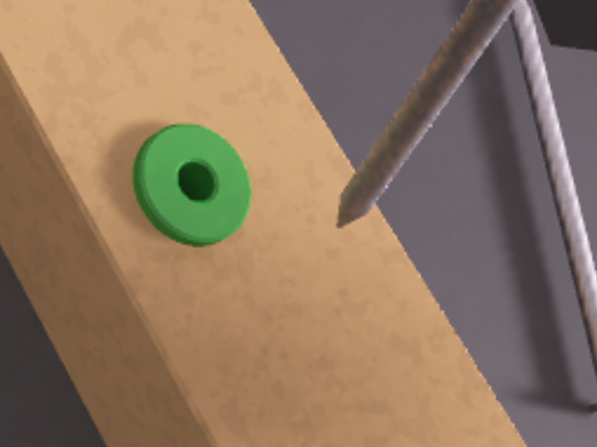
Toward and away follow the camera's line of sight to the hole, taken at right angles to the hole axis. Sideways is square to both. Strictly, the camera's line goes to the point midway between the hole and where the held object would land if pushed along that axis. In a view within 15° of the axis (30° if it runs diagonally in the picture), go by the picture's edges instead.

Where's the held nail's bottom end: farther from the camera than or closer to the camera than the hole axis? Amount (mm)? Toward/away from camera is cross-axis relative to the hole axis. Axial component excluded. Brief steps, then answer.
Tip at (338, 226), hole at (197, 180)
Gap along the axis ≈ 15.4 mm
Pushed straight in, it lands at (263, 263)
Its miss has a component of 13.7 px farther from the camera
Scale that way ≈ 7.55 px/mm
Offset = 13.7 / 7.55 = 1.8 mm
So: Farther, 1.8 mm

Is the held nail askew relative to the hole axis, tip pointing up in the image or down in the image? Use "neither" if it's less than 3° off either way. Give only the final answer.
Down

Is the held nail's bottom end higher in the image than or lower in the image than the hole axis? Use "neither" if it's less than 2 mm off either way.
Lower

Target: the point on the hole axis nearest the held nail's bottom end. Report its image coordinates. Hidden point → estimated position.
(264, 136)
